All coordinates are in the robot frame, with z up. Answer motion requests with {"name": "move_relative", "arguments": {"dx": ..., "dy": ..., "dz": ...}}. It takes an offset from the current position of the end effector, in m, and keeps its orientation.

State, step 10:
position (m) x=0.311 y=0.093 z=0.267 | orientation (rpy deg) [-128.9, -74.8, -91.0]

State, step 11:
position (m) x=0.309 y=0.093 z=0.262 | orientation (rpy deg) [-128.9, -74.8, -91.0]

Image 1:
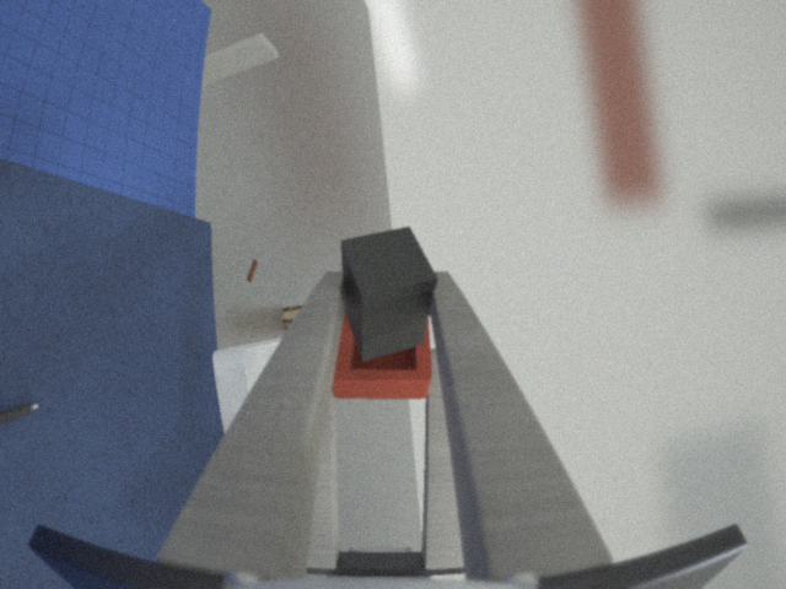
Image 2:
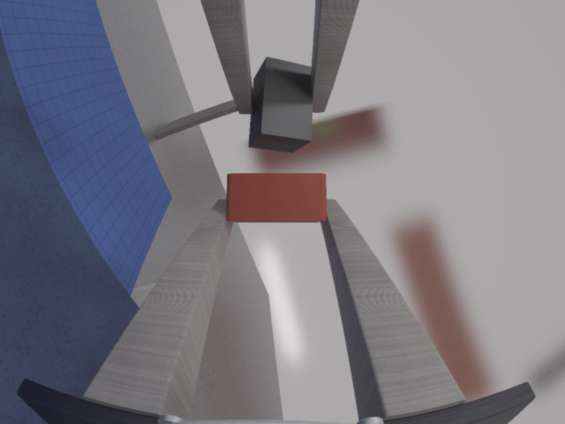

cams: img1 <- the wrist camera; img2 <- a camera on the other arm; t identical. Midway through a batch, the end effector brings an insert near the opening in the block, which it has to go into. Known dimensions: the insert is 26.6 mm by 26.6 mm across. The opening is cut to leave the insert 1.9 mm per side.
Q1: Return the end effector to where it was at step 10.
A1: {"name": "move_relative", "arguments": {"dx": 0.002, "dy": 0.000, "dz": 0.005}}

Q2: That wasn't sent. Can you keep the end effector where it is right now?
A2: {"name": "move_relative", "arguments": {"dx": 0.000, "dy": 0.000, "dz": 0.000}}
